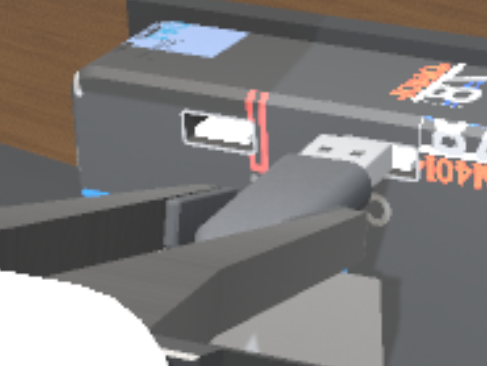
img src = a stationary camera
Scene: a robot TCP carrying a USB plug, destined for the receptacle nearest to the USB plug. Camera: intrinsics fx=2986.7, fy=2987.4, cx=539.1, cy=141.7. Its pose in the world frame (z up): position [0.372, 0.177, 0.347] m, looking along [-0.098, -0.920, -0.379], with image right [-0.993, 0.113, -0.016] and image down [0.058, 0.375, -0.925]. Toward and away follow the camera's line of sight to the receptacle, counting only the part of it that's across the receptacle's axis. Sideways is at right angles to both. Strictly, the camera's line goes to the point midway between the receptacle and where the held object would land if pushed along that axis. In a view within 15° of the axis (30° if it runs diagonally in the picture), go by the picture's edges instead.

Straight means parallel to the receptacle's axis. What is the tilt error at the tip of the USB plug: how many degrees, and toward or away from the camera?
3° away from the camera

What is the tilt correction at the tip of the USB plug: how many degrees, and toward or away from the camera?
3° toward the camera

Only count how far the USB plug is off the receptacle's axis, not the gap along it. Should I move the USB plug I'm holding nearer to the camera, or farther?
I should move it nearer.

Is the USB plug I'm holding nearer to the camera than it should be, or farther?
It's farther than it should be.

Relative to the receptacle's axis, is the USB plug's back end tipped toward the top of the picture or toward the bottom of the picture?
down

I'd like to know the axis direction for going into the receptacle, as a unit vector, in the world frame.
[-0.51, -0.86, 0.00]

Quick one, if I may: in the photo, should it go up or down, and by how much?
Down, 3.1 mm

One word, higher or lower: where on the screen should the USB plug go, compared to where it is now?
lower

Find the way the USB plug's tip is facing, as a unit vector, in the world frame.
[-0.45, -0.89, 0.00]
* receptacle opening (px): [380, 158]
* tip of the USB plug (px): [357, 151]
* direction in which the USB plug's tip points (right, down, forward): [0.35, -0.36, 0.86]
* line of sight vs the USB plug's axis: 33 degrees

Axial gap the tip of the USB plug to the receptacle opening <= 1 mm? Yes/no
yes
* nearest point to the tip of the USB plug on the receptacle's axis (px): [378, 159]
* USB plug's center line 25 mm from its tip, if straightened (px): [278, 211]
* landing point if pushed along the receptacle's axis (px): [358, 150]
